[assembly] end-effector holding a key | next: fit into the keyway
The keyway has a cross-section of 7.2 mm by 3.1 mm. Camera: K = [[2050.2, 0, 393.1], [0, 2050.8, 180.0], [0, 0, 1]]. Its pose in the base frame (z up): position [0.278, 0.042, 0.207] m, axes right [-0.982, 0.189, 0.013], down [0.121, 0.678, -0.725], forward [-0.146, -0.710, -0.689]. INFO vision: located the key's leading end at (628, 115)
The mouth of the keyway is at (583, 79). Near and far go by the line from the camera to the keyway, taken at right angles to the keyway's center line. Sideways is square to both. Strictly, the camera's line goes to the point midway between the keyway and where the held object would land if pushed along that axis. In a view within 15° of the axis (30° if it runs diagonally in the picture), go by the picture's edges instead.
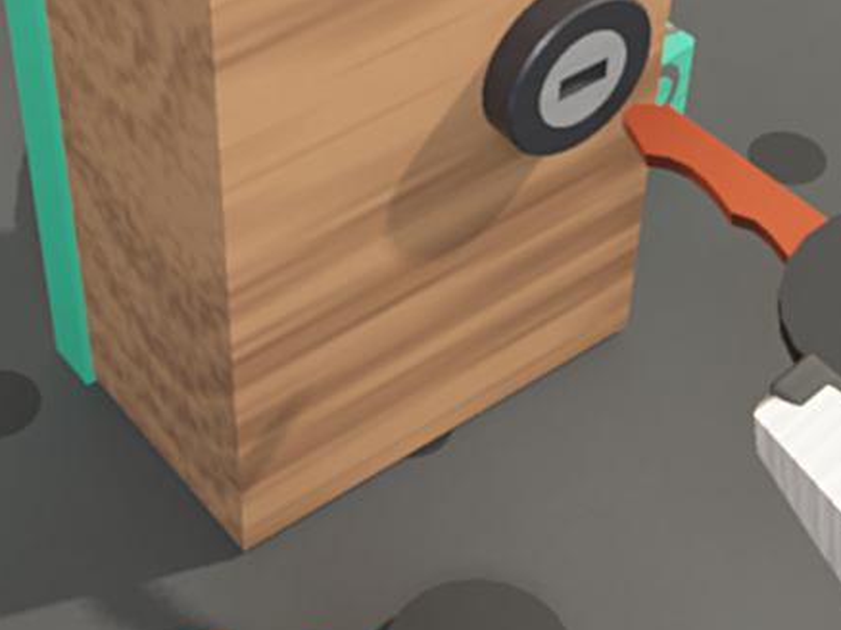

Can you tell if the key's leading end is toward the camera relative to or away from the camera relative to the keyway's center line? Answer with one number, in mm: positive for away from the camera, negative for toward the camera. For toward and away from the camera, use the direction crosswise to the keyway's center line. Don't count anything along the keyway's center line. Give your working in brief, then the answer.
Tip at (628, 115), keyway at (583, 79)
Gap along the axis ≈ 8.1 mm
Pushed straight in, it lands at (579, 76)
Its miss has a component of 4.7 px toward the camera
Scale that way ≈ 4.87 px/mm
Offset = 4.7 / 4.87 = 1.0 mm
So: -1.0
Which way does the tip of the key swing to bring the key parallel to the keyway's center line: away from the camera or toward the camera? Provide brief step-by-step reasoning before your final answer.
If it were straight, the key would be seen about 59° from end-on
It's seen about 67° from end-on
Its tail end leans 67 - 59 = 8° away from the camera, so its tip points toward the camera
So: away
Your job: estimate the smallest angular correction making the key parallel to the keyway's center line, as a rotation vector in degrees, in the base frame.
[4, 2, -7]
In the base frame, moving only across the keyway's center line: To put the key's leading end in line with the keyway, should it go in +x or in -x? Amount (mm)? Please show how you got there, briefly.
Move down in the image ≈ 0.0 mm, along [0.69, 0.34, -0.64]
Move away from the camera ≈ 1.0 mm, along [-0.57, -0.28, -0.77]
x: 0.0 × 0.69 + 1.0 × -0.57 = -0.6 mm
So: -x, 0.6 mm
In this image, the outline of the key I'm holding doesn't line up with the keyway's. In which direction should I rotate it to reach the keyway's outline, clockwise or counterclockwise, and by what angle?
Clockwise, 14°.
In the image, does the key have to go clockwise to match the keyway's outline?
Yes.
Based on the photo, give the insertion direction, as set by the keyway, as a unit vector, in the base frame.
[0.44, -0.90, 0.00]
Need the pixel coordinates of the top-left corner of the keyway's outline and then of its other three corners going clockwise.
(559, 81), (608, 56), (605, 77), (557, 102)
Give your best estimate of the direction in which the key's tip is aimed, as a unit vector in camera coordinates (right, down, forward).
[-0.69, -0.56, 0.46]
